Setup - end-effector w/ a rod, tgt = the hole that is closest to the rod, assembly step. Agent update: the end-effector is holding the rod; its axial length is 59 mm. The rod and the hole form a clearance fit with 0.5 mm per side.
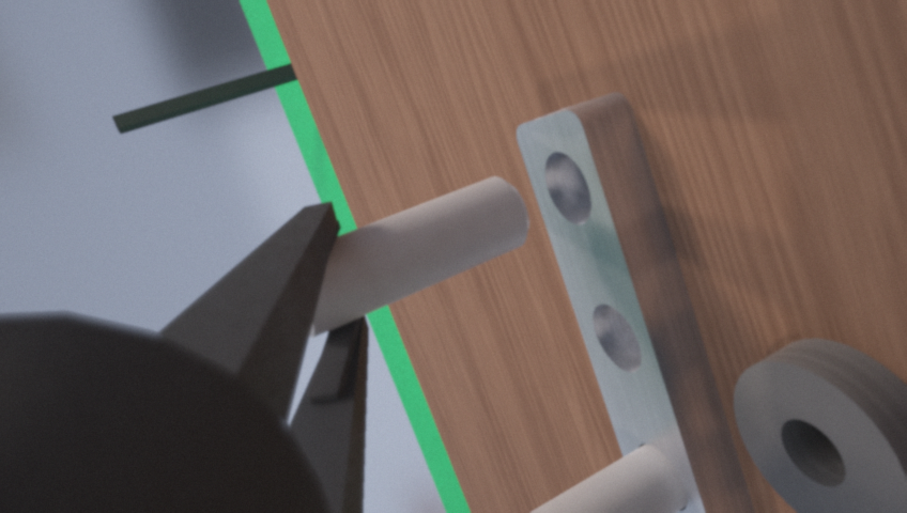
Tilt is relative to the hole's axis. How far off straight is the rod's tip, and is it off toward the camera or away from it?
4°, away from the camera

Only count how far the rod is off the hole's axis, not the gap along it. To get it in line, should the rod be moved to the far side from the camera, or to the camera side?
To the camera side, 1.3 mm.
